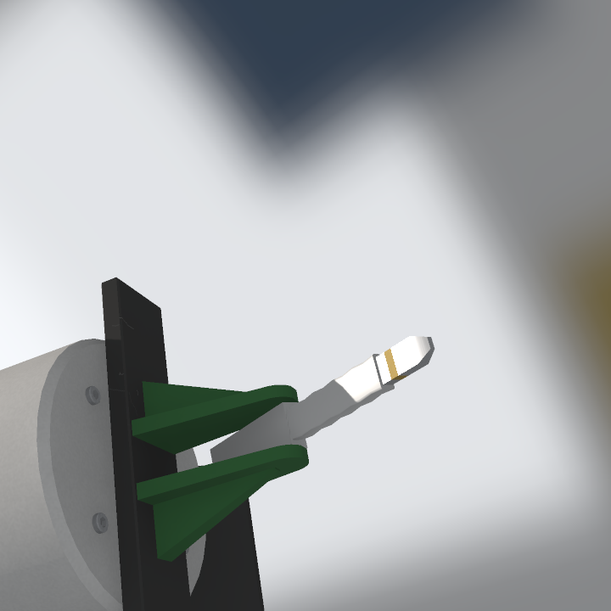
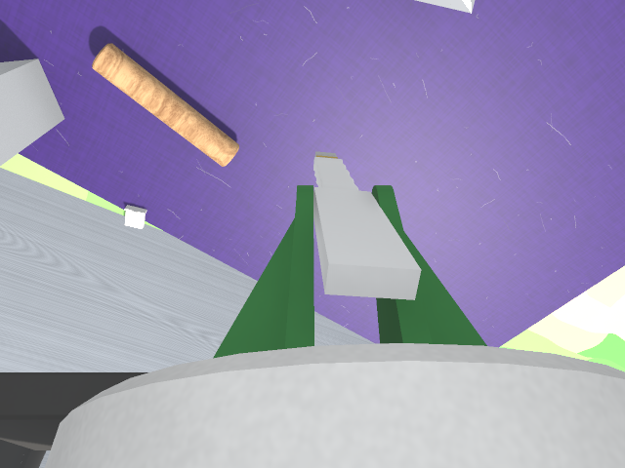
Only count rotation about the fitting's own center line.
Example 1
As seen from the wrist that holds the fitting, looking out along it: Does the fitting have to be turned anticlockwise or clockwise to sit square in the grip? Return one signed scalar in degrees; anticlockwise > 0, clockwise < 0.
6
